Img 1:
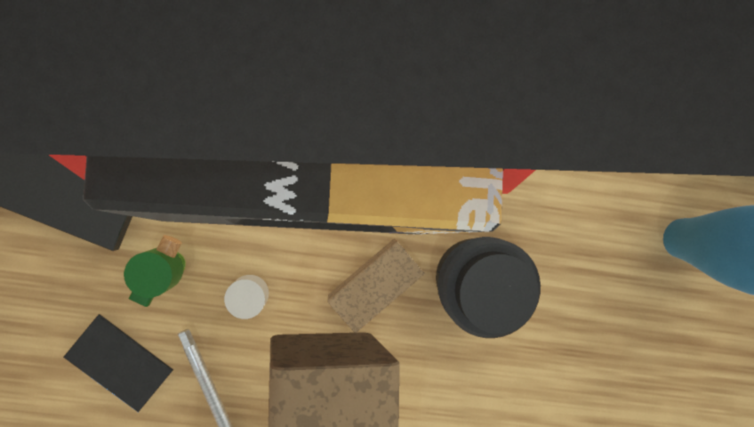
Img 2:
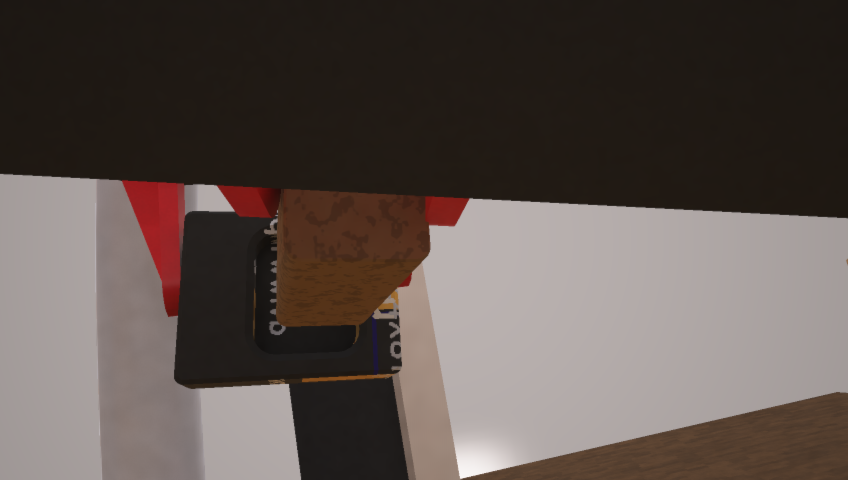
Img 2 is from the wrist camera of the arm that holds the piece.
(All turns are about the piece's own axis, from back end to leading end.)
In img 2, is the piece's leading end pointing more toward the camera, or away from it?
away
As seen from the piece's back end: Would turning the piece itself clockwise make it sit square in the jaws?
yes
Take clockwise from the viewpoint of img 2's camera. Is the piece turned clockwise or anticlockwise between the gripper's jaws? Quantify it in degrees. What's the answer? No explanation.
anticlockwise, 5°
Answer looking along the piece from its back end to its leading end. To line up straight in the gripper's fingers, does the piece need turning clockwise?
yes
